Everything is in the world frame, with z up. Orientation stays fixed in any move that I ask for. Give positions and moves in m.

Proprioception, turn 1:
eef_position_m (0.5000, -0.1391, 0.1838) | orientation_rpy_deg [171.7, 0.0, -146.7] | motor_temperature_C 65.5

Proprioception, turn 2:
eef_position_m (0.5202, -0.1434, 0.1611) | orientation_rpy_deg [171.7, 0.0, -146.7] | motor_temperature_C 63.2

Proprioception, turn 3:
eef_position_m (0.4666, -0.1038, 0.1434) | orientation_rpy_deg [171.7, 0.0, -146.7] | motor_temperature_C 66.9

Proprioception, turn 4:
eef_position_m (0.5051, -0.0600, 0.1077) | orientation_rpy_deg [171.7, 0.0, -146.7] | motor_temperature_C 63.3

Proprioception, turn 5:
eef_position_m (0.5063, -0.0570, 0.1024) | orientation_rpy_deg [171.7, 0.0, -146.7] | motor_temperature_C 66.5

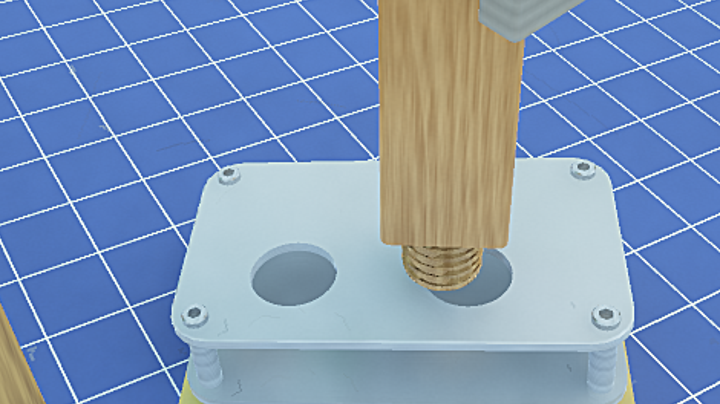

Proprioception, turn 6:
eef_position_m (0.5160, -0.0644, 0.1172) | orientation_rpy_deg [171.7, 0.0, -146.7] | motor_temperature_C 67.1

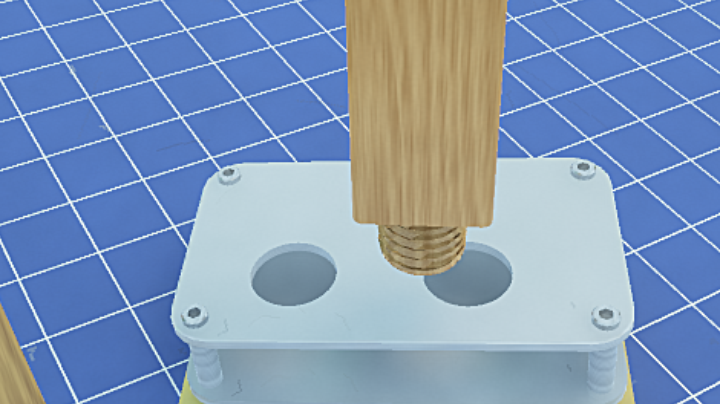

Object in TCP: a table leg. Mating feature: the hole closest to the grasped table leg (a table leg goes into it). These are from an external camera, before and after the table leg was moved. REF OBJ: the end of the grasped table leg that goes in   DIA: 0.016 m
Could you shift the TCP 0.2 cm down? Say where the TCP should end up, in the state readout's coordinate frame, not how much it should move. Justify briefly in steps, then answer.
Now at (0.5160, -0.0644, 0.1172)
Move by (0.0000, 0.0000, -0.0020)
x: 0.5160 + 0.0000 = 0.5160
y: -0.0644 + 0.0000 = -0.0644
z: 0.1172 - 0.0020 = 0.1152
Answer: (0.5160, -0.0644, 0.1152)

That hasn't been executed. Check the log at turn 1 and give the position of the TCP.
(0.5000, -0.1391, 0.1838)
